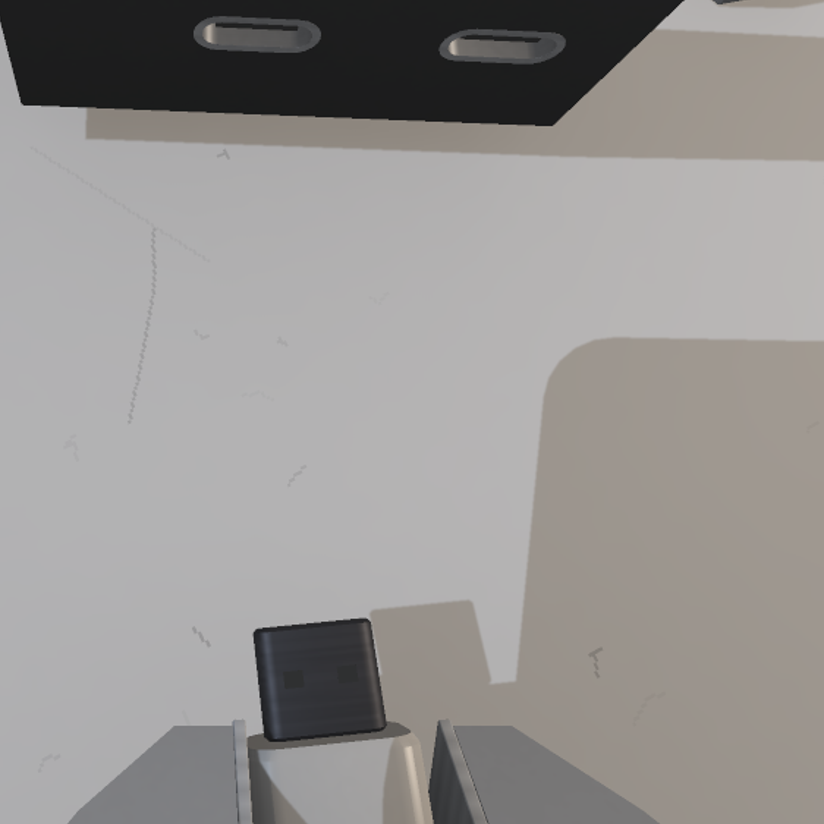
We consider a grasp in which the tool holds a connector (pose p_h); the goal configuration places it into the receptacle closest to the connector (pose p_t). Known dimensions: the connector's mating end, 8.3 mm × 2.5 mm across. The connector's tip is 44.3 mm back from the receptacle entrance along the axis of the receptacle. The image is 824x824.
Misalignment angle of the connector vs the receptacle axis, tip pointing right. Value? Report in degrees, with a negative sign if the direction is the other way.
-6
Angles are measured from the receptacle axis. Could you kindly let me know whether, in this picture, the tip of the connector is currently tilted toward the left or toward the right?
The tip is tilted toward the left.
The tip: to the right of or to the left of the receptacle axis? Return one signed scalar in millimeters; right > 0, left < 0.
2.7
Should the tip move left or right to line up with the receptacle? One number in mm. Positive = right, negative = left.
-2.7
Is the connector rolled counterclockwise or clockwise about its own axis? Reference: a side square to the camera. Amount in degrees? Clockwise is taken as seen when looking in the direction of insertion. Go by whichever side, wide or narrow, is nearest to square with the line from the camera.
clockwise, 7 degrees
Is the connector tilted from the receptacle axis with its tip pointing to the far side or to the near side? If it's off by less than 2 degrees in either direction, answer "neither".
far side
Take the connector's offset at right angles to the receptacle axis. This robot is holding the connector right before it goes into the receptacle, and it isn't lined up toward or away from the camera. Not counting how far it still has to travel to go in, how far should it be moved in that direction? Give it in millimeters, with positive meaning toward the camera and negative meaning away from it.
+4.5 mm
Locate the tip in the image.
[311, 623]
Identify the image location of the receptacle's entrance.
[257, 35]
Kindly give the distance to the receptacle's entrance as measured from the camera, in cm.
6.8 cm
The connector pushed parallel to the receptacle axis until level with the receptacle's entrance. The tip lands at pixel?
[291, 64]
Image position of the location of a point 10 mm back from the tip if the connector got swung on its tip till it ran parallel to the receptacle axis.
[316, 783]
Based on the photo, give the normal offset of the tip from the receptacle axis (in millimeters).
5.2 mm
